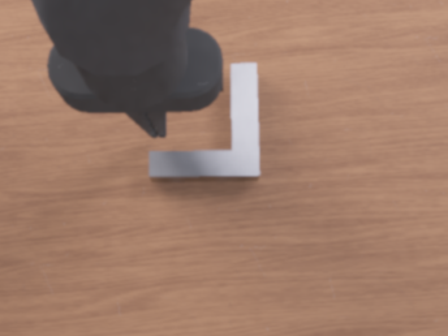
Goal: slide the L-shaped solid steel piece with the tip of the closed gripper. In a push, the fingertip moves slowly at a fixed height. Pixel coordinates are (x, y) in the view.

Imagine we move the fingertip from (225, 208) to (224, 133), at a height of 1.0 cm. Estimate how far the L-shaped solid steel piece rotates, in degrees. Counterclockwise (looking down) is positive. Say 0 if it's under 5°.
0

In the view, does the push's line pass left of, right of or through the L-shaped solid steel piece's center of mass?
Through it

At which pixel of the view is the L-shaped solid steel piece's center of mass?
(223, 140)
